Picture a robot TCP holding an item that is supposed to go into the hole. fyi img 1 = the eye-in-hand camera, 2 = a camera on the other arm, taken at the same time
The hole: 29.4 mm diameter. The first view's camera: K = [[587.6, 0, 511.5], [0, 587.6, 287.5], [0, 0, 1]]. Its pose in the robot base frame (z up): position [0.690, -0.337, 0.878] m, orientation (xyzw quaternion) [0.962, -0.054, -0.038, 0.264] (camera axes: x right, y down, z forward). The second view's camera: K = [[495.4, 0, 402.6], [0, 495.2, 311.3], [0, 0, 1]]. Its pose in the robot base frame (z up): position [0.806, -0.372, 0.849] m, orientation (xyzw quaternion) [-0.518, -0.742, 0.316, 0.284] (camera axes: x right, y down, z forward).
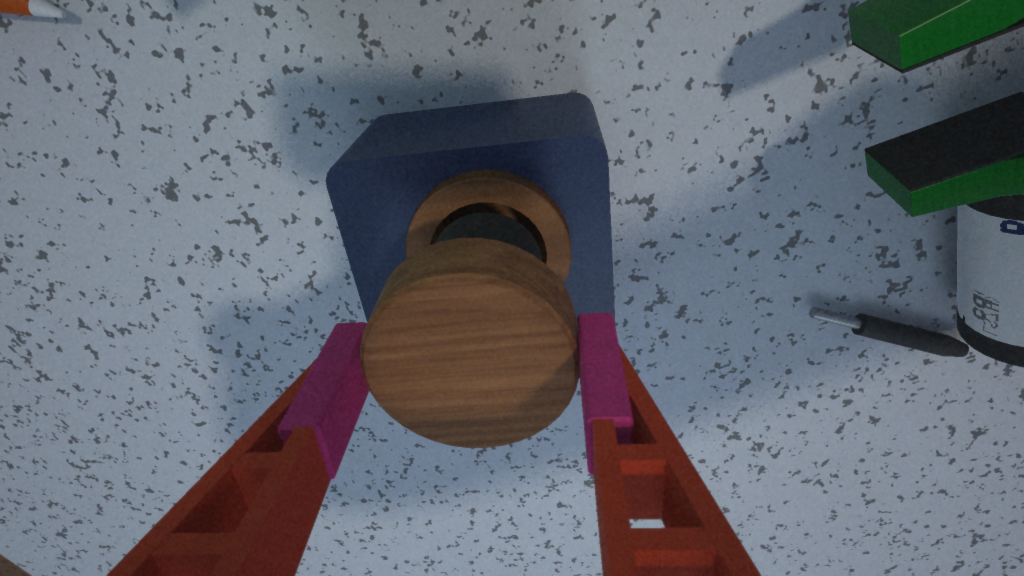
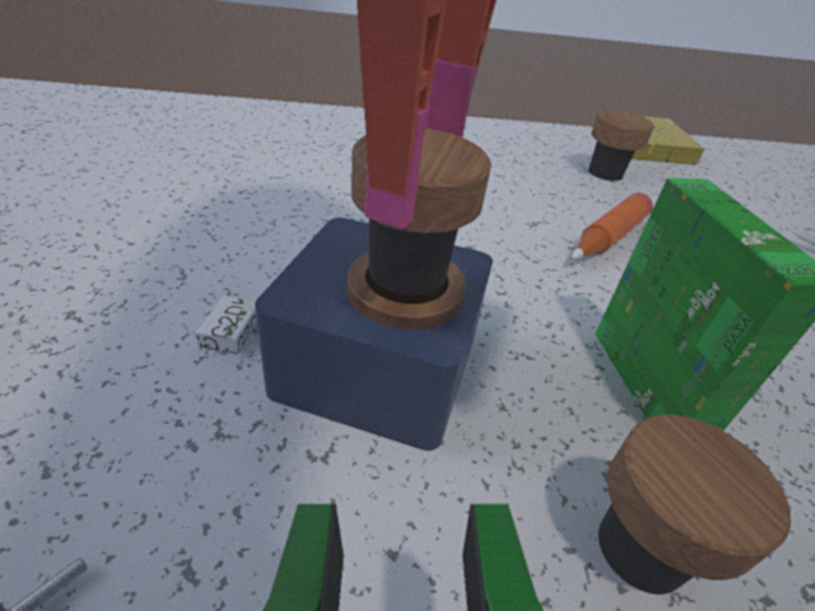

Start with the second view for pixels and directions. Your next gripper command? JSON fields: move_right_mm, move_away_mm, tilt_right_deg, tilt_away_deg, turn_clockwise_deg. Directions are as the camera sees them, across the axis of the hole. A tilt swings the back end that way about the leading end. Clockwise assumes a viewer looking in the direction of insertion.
{"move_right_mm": 0.0, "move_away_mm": 0.0, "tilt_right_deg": 0, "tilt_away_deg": 0, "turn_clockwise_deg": 0}
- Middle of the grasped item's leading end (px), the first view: (487, 262)
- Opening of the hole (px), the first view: (488, 257)
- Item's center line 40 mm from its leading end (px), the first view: (470, 364)
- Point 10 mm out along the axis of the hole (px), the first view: (484, 277)
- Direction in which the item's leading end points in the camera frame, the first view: [0.04, -0.51, 0.86]
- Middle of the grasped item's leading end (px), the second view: (408, 270)
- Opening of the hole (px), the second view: (407, 277)
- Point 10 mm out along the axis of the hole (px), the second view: (410, 253)
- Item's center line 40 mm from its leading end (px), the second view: (421, 159)
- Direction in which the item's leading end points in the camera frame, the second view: [-0.09, 0.76, 0.64]
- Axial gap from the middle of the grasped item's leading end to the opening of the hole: 2.9 mm
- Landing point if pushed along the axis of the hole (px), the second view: (407, 277)
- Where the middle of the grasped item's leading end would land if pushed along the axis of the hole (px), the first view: (488, 257)

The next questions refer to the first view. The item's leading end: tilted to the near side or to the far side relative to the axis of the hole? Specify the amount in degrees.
0 degrees
